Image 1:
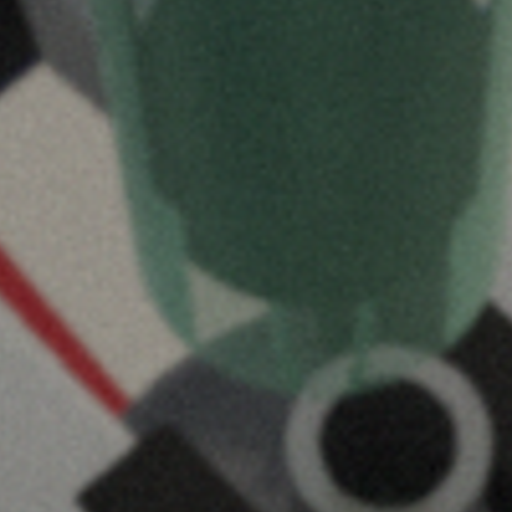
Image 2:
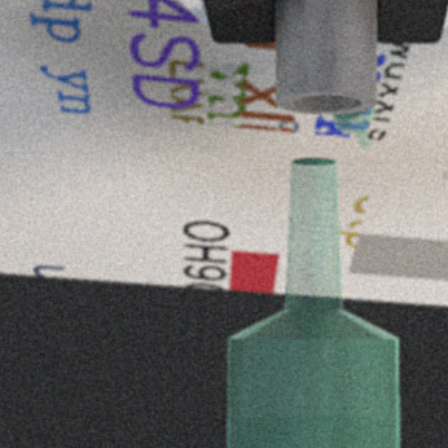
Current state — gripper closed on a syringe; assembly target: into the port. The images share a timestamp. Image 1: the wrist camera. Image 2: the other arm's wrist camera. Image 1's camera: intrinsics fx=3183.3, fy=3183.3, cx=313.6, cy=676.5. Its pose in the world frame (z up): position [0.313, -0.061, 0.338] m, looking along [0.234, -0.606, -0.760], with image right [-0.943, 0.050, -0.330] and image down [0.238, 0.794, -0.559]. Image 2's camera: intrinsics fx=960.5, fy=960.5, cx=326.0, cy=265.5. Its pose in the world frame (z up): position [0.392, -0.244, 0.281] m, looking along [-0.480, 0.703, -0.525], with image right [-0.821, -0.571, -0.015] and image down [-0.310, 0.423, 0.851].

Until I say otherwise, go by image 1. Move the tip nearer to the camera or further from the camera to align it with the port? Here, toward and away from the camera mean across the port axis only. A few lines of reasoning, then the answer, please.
Image 1: tip at (322, 360), port at (388, 442)
Image 2: tip at (314, 161), port at (326, 103)
Let g be the gap along the axis, d the offset away from image 1's camera, and s the offset to the right in image 1
s ≈ -3.6 mm
In image 1 it looks 4.1 mm out along the axis: 0.33 g + 0.94 d + 0.03 s = 4.1
In image 2 it looks 6.0 mm out along the axis: 0.97 g - 0.16 d + 0.15 s = 6.0
Solving: g = 7.1 mm, d = 2.0 mm
=> nearer
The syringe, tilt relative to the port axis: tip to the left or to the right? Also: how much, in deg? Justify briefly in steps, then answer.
Tip at (322, 360)
30 mm back along its center line: (315, 115)
If it were straight, that would be at (321, 118)
The difference has a component of 6.2 px to the left
At about 22.9 px/mm, that's 6.2 / 22.9 = 0.3 mm
Its back end leans asin(0.3 / 30) = 1° that way, so its tip points to the right
=> right, 1°
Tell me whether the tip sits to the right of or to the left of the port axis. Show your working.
Tip at (322, 360), port at (388, 442)
Gap along the axis ≈ 7.1 mm
Pushed straight in, it lands at (323, 406)
Its miss has a component of 66.2 px to the left
Scale that way ≈ 18.24 px/mm
Offset = 66.2 / 18.24 = 3.6 mm
=> left
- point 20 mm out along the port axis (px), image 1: (395, 307)
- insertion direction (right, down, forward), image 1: [0.01, 0.26, 0.97]
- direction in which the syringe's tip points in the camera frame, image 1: [0.01, 0.26, 0.97]
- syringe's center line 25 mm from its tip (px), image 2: (313, 400)
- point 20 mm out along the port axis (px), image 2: (326, 285)
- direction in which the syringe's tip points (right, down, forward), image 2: [0.00, -1.00, 0.07]
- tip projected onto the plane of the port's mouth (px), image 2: (314, 95)
